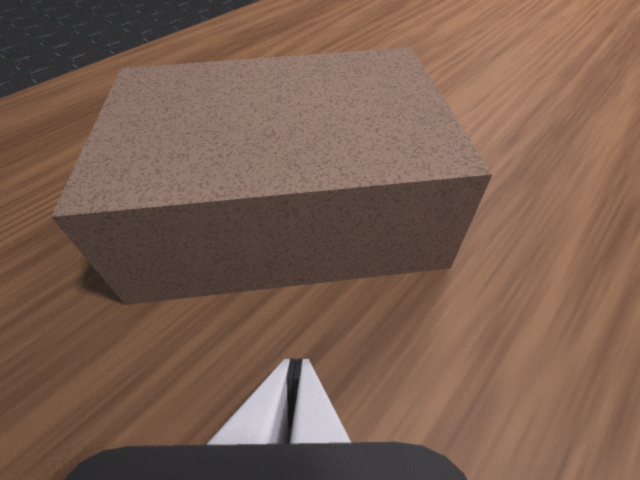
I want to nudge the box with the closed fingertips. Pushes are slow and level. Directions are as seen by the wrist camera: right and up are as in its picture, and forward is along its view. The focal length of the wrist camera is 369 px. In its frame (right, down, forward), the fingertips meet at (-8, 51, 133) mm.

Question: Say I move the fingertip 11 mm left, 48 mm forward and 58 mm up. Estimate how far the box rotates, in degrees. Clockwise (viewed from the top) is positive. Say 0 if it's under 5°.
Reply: 0

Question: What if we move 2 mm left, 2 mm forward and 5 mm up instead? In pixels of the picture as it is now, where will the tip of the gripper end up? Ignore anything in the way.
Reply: (293, 365)

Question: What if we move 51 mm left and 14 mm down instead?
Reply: (156, 419)

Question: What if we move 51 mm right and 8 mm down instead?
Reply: (436, 404)

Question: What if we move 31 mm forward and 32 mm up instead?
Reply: (301, 282)
